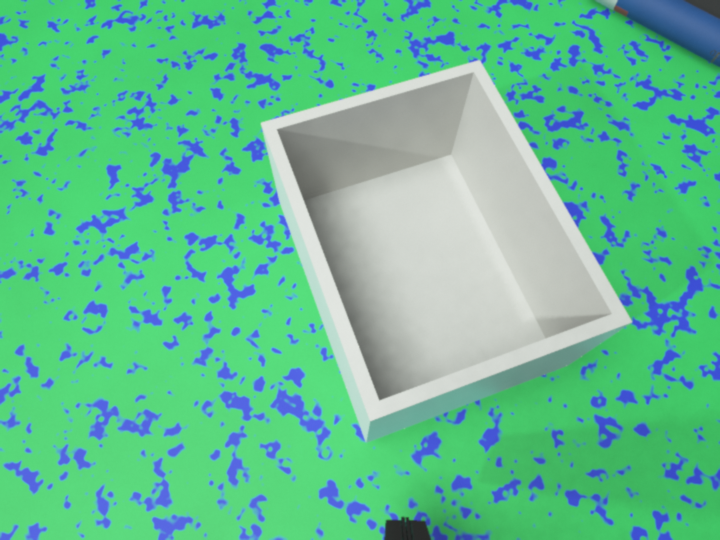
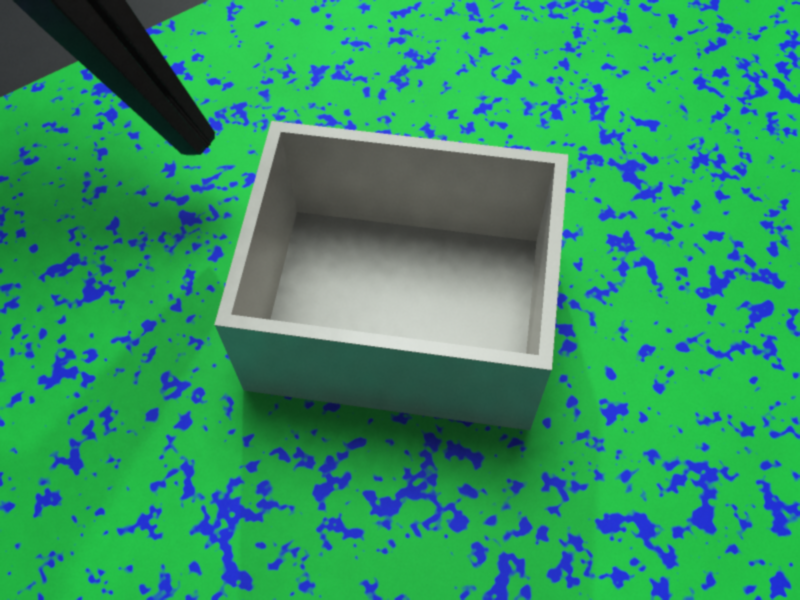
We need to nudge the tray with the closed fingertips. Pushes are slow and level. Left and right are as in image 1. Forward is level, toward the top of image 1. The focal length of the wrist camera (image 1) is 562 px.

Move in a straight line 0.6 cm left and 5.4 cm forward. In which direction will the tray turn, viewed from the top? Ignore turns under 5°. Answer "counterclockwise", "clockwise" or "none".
clockwise

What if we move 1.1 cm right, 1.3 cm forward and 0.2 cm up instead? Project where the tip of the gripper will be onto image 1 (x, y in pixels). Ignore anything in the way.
(443, 484)

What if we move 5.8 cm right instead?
(620, 534)
